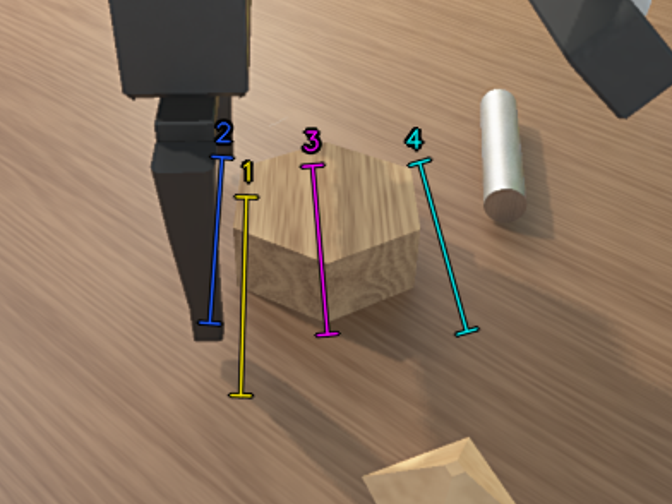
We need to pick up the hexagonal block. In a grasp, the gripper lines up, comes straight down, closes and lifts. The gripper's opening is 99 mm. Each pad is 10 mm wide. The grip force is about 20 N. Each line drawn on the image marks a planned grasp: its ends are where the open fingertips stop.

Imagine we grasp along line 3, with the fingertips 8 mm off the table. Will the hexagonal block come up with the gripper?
Yes
